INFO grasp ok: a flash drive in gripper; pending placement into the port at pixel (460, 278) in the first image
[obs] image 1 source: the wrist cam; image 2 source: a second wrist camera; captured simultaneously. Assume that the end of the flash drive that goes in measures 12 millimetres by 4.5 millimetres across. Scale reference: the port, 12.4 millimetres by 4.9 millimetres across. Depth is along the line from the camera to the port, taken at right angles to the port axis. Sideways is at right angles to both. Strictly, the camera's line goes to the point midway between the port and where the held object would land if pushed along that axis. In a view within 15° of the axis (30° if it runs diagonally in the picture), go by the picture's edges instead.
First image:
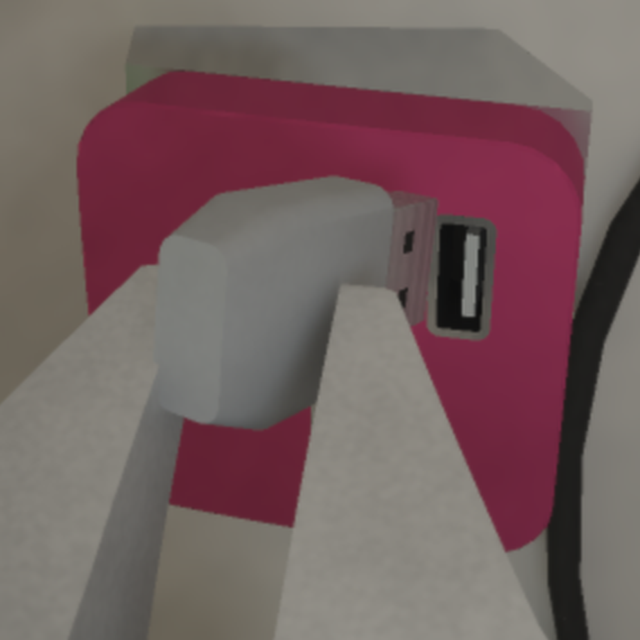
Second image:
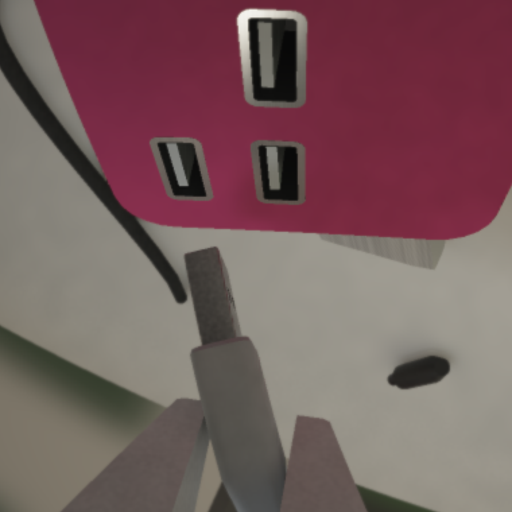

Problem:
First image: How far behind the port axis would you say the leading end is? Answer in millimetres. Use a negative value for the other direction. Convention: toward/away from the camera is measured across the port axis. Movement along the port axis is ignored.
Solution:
-5

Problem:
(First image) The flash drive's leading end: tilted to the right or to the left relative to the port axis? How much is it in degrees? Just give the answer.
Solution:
right, 19°

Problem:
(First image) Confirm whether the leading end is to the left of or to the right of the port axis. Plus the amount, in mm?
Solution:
left, 5 mm

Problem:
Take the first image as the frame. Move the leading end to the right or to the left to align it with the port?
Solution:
right

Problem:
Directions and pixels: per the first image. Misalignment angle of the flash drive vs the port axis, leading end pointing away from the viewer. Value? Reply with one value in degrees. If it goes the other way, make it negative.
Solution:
8

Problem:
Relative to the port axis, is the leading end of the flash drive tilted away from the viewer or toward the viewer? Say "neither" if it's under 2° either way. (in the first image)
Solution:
away
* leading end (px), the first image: [410, 255]
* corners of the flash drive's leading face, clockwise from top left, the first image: [396, 189], [439, 198], [425, 321], [383, 310]
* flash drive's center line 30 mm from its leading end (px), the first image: [221, 319]
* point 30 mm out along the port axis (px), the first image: [412, 436]
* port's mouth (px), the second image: [183, 170]
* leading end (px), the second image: [206, 261]
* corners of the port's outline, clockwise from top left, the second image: [156, 141], [193, 142], [207, 196], [173, 195]
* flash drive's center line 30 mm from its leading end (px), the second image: [260, 485]
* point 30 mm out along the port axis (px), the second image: [145, 393]
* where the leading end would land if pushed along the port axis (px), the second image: [216, 198]
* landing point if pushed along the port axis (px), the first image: [427, 217]
